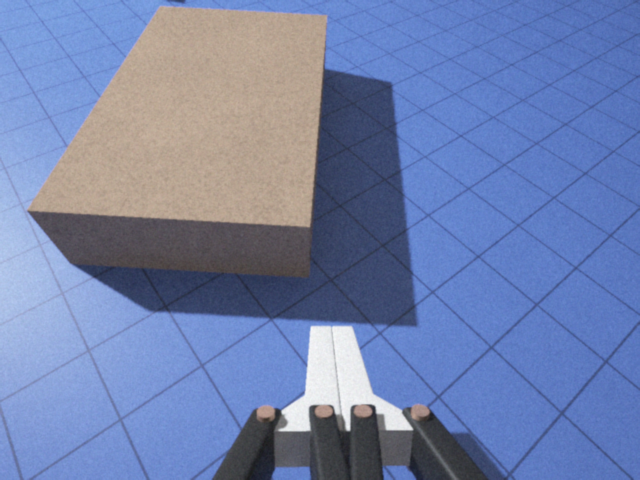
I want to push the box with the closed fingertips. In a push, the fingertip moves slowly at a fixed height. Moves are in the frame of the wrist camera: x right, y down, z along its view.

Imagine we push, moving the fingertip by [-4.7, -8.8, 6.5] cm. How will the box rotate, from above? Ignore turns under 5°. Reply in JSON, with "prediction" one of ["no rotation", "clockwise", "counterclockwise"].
{"prediction": "no rotation"}

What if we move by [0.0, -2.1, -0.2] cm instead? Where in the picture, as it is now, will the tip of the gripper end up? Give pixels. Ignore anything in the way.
[331, 286]

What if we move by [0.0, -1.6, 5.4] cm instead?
[328, 284]

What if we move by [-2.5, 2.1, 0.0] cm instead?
[266, 395]

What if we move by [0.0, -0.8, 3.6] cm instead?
[329, 304]
